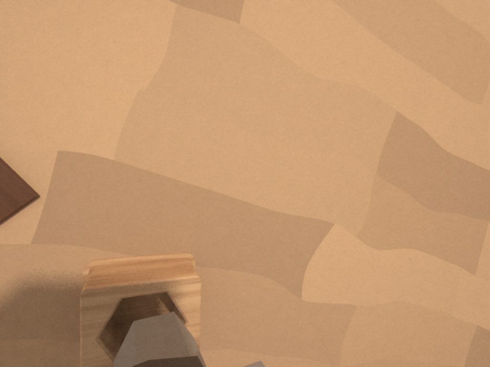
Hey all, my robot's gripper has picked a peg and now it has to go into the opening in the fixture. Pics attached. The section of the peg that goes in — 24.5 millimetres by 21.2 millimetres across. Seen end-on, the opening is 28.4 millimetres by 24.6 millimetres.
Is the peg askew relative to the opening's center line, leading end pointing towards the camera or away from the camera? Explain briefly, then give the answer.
If it were straight, the peg would be seen about 34° from end-on
It's seen about 32° from end-on
Its back end leans 34 - 32 = 2° towards the camera, so its leading end points away from the camera
So: Away
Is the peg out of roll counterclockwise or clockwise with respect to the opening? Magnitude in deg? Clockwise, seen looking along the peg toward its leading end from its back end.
4° counterclockwise
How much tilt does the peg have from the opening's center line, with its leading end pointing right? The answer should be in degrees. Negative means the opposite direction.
-2
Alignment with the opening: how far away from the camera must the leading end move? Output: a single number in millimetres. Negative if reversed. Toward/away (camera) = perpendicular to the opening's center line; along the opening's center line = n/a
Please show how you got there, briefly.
Leading end at [155, 346], opening at [145, 330]
Gap along the axis ≈ 7.2 mm
Pushed straight in, it lands at [154, 333]
Its miss has a component of 5.3 px away from the camera
Scale that way ≈ 2.71 px/mm
Offset = 5.3 / 2.71 = 2.0 mm
So: -2.0
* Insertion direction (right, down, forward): [-0.38, -0.08, 0.92]
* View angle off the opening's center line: 31°
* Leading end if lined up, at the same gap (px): [146, 343]
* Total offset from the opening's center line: 3.4 mm
